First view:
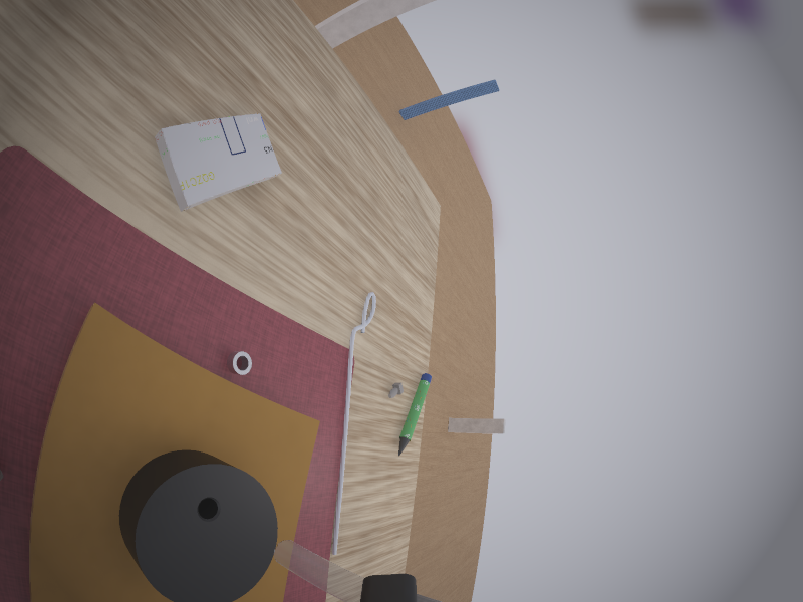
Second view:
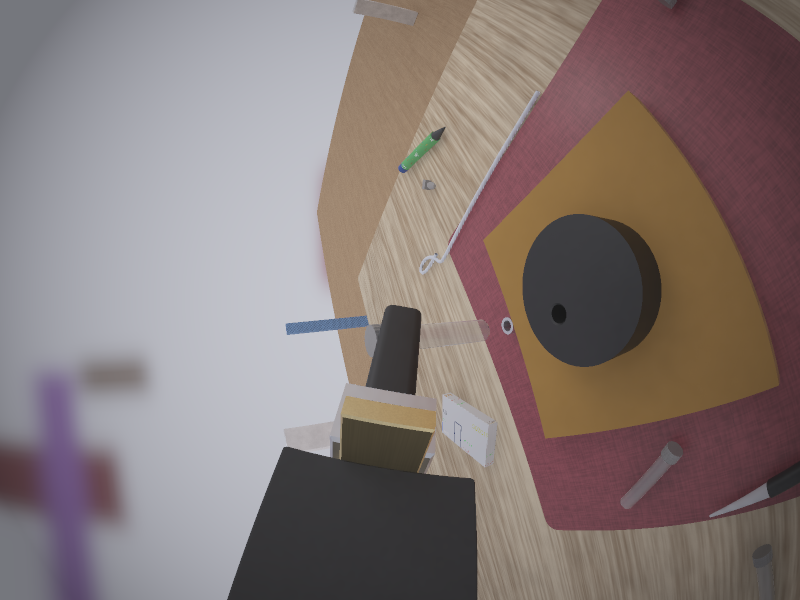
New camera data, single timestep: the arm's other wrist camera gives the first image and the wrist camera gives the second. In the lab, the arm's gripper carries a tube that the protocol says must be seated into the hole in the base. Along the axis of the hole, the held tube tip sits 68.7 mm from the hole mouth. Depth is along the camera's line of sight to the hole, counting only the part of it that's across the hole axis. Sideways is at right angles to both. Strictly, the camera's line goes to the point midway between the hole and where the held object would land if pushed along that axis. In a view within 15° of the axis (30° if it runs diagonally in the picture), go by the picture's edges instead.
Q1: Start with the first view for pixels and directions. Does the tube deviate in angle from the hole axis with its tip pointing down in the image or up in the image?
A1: up
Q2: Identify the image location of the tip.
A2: (283, 550)
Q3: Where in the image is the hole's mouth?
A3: (209, 509)
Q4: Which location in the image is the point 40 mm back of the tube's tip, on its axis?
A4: (355, 590)
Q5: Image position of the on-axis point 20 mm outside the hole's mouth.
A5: (226, 521)
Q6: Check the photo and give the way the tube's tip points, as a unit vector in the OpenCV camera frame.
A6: [-0.87, 0.03, 0.49]
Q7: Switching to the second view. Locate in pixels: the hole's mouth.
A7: (557, 314)
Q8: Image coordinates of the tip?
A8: (483, 330)
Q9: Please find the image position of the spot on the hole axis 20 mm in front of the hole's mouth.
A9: (539, 317)
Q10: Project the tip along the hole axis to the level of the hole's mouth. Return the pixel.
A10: (554, 317)
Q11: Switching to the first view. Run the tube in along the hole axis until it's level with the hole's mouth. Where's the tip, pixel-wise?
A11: (208, 503)
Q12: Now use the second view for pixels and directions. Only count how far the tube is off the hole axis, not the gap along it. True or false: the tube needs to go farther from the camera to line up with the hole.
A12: False
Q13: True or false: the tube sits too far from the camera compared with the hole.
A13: True
